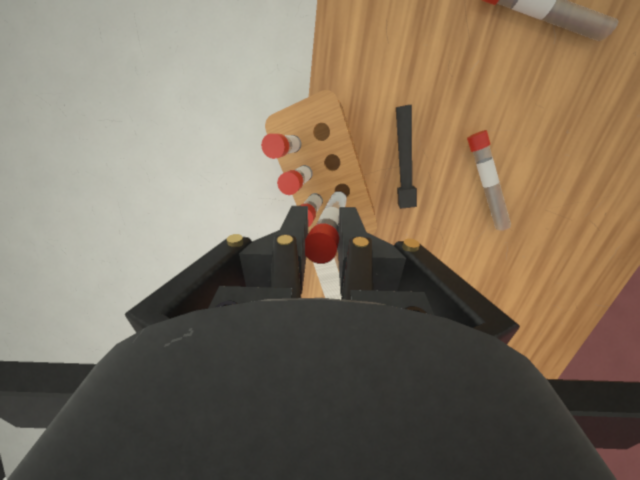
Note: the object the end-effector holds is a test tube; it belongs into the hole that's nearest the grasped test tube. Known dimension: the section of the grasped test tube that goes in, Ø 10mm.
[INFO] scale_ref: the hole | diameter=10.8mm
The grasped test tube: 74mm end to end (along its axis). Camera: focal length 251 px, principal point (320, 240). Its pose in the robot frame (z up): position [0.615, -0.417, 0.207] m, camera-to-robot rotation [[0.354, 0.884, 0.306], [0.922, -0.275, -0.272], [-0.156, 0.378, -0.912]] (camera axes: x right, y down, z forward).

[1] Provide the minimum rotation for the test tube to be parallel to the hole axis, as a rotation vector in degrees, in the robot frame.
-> [0, 0, 0]

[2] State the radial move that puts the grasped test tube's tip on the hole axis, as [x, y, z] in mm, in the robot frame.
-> [-1.1, 1.3, 0.0]

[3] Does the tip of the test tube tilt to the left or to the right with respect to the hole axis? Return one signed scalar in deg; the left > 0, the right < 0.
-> 0.0

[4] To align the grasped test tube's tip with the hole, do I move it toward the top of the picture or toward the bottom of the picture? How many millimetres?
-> 1.5 mm up

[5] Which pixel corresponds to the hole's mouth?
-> (342, 191)

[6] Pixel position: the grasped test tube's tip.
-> (338, 199)

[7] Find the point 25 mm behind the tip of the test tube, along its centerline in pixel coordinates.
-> (334, 210)

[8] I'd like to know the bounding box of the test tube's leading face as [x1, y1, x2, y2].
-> [331, 192, 345, 206]

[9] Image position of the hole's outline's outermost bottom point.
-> (341, 199)

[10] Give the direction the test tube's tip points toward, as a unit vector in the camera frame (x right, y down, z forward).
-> [0.16, -0.38, 0.91]

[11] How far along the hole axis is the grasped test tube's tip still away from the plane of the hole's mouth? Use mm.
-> Hard to tell when looking along the axis: probably 12 to 30 mm. A side view would settle it.

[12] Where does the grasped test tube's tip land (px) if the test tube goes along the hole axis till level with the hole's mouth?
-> (340, 193)

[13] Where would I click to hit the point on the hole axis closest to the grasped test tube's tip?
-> (340, 197)
